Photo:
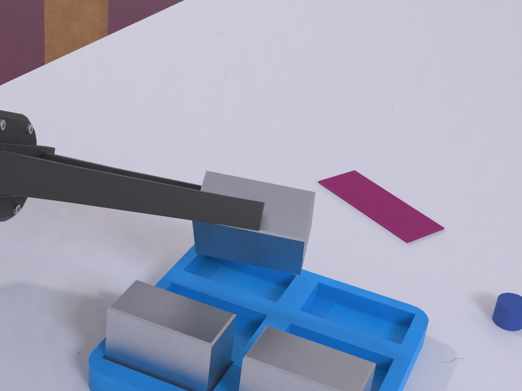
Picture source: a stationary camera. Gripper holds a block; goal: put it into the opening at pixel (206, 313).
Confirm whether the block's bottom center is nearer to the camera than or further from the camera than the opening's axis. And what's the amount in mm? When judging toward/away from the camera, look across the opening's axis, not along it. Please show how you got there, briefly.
Bottom at (253, 241), opening at (206, 313)
Gap along the axis ≈ 36.2 mm
Pushed straight in, it lands at (246, 304)
Its miss has a component of 12.8 px further from the camera
Scale that way ≈ 1.28 px/mm
Offset = 12.8 / 1.28 = 10.0 mm
Answer: Further, 10.0 mm
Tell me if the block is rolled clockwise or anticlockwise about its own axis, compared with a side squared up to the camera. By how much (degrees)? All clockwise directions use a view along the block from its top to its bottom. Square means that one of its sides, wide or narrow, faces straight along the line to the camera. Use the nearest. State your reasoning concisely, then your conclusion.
Across its bottom, its midline runs from (204, 231) to (303, 251)
Square to the camera, that would run from (203, 240) to (304, 241)
So it's rolled about 12° clockwise
Answer: Clockwise, 12 degrees
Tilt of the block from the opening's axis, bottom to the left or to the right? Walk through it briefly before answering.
Bottom at (253, 241)
10 mm back along its center line: (254, 231)
If it were straight, that would be at (256, 222)
The difference has a component of 1.4 px to the left
At about 2.22 px/mm, that's 1.4 / 2.22 = 0.6 mm
Its top leans asin(0.6 / 10) = 3° that way, so its bottom points to the right
Answer: Right
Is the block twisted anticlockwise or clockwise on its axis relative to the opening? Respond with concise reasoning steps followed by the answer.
Across its bottom, its midline runs from (204, 231) to (303, 251)
Matched to the opening, that would run from (208, 222) to (300, 260)
So it's rolled about 12° anticlockwise
Answer: Anticlockwise
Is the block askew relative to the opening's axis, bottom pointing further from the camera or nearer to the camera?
Further
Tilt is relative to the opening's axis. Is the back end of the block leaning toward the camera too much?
Yes
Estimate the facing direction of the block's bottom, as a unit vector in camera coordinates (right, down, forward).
[-0.01, 0.49, 0.87]
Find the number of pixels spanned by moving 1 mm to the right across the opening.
2.1
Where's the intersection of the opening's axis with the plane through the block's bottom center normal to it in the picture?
(213, 248)
